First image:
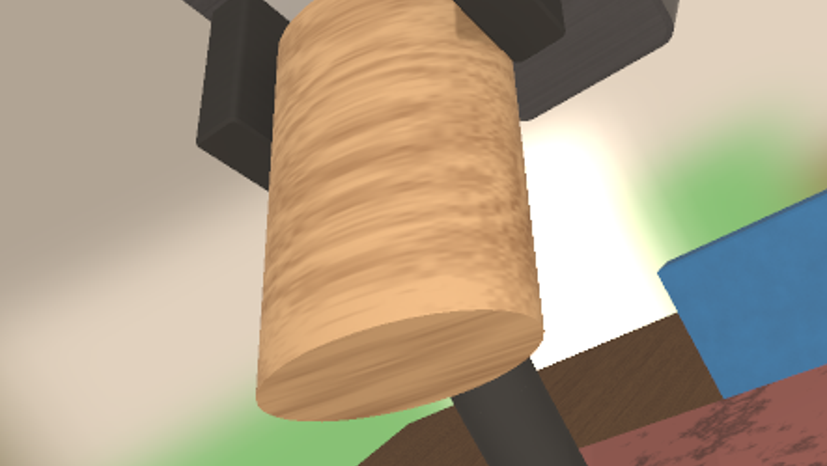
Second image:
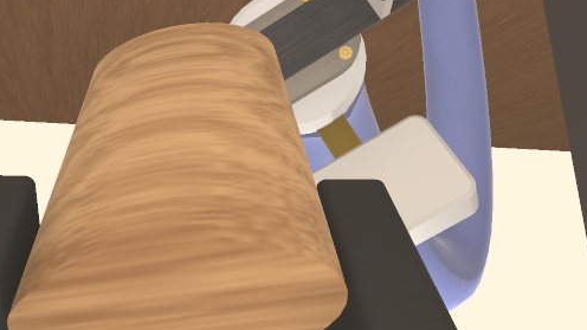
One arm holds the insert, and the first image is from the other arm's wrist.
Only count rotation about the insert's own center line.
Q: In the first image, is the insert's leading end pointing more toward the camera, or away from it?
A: toward
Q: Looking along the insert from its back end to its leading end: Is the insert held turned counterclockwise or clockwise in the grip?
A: counterclockwise
